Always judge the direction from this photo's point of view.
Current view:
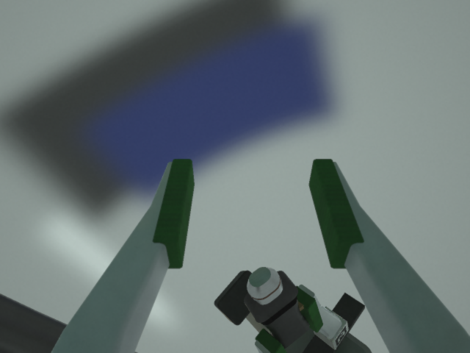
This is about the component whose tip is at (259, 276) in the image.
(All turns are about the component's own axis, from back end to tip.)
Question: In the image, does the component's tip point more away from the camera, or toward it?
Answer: Toward
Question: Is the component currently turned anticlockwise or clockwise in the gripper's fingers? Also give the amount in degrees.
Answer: 15° clockwise
